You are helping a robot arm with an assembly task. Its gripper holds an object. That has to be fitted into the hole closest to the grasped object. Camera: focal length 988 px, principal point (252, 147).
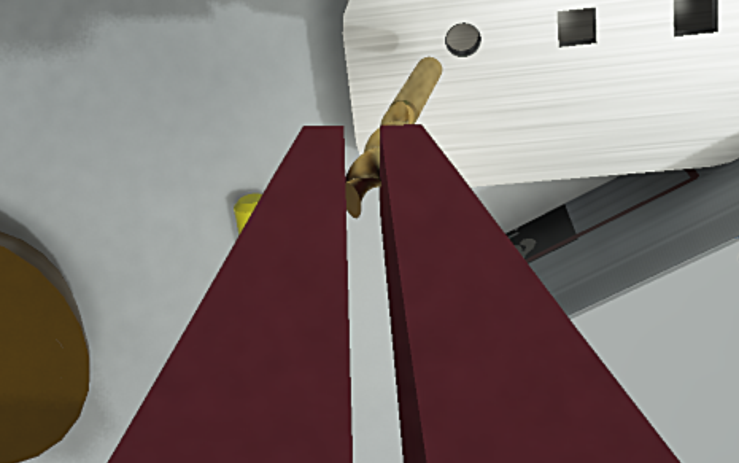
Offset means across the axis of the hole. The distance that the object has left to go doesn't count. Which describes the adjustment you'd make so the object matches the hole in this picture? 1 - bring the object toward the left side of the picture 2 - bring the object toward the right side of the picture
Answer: 2

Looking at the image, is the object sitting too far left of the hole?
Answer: Yes

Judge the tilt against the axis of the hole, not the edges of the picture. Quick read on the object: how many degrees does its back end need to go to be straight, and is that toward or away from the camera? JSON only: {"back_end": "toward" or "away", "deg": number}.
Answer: {"back_end": "away", "deg": 4}

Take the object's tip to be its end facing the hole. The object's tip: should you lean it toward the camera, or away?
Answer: toward

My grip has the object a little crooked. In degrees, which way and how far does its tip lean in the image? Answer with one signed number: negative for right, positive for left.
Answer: -9°

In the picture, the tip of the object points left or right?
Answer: right
